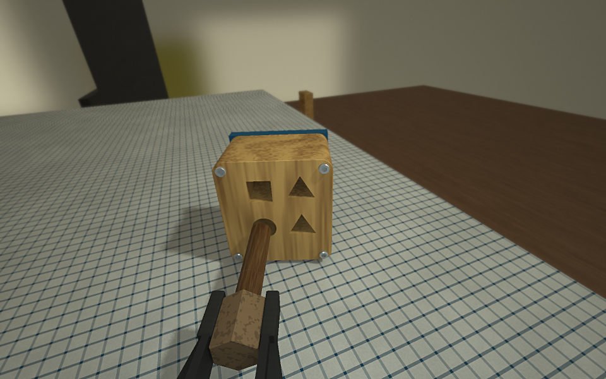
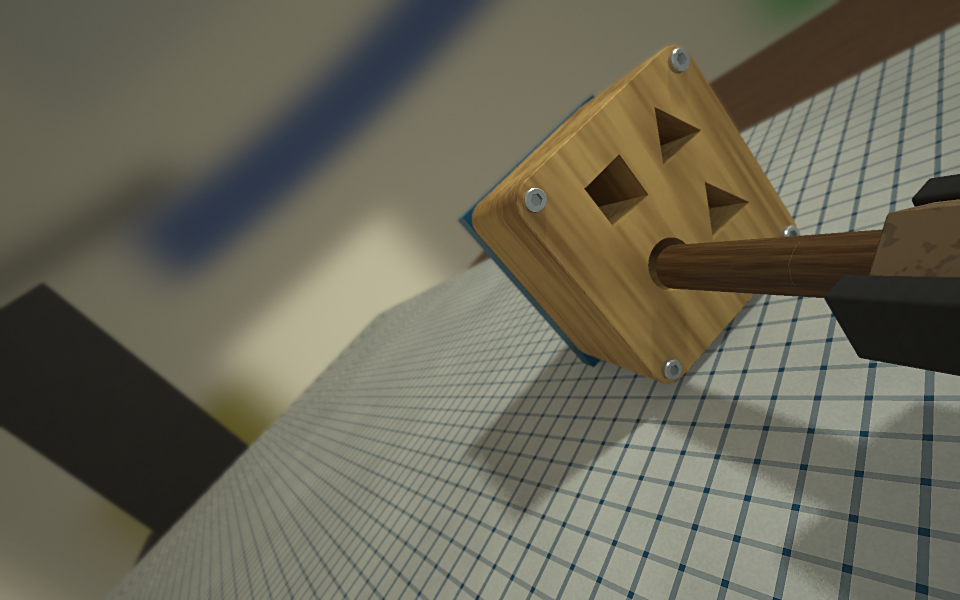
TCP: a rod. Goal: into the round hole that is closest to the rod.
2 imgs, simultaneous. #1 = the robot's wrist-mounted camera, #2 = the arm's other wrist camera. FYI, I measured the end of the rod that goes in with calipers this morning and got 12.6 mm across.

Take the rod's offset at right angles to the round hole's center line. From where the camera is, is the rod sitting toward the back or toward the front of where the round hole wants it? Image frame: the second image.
front
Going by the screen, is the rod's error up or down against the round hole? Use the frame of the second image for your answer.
The error is down on the screen.
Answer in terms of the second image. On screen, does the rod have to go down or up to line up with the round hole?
Up
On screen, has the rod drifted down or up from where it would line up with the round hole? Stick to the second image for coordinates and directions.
Down
